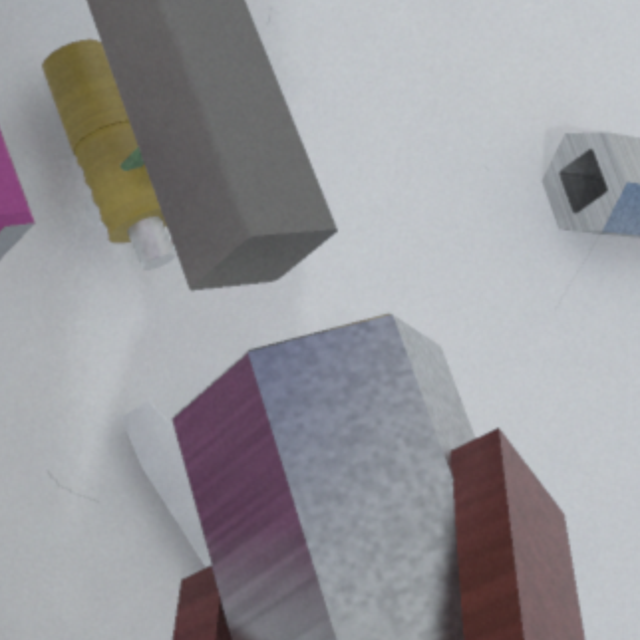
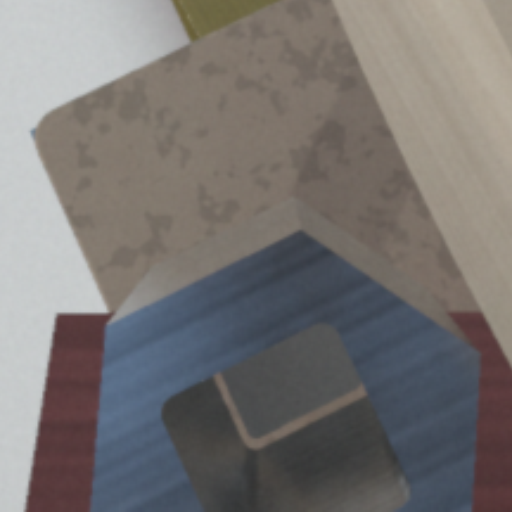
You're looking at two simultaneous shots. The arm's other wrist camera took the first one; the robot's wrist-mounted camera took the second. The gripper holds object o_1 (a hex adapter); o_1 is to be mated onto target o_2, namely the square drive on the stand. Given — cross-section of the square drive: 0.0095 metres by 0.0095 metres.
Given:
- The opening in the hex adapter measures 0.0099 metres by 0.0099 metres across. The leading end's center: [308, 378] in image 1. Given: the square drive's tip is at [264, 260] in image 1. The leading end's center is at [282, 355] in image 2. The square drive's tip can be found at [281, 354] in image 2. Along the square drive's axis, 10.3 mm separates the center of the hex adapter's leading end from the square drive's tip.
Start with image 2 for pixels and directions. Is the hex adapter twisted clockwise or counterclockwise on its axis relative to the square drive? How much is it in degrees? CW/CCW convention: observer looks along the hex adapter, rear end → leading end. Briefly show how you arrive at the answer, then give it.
Across its leading end, its midline runs from [148, 422] to [414, 289]
Matched to the square drive, that would run from [148, 422] to [414, 289]
So it's rolled about 0°
So: 0°
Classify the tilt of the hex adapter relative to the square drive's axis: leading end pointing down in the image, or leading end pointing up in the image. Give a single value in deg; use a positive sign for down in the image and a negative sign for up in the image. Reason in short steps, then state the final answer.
Leading end at [282, 355]
30 mm back along its center line: [285, 435]
If it were straight, that would be at [282, 370]
The difference has a component of 65.7 px down in the image
At about 19.69 px/mm, that's 65.7 / 19.69 = 3.3 mm
Its rear end leans asin(3.3 / 30) = 6° that way, so its leading end points up in the image
So: -6
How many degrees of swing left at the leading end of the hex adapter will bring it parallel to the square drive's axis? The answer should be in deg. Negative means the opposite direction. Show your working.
Leading end at [282, 355]
30 mm back along its center line: [285, 435]
If it were straight, that would be at [282, 370]
The difference has a component of 2.1 px right
At about 18.86 px/mm, that's 2.1 / 18.86 = 0.1 mm
Its rear end leans asin(0.1 / 30) = 0° that way
So: 0
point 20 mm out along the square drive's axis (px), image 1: [353, 496]
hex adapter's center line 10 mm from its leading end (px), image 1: [348, 499]
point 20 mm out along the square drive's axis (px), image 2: [281, 361]
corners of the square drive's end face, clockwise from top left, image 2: [197, 324], [310, 268], [365, 384], [251, 442]
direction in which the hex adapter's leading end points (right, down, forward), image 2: [-0.01, 0.13, 0.99]
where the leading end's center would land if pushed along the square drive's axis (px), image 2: [282, 352]
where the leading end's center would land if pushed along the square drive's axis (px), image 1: [264, 260]
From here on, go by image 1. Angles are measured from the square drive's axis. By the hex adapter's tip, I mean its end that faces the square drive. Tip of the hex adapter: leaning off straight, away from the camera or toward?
Away
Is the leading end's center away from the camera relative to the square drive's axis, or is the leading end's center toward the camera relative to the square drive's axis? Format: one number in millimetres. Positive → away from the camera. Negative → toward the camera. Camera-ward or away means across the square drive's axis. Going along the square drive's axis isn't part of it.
0.2
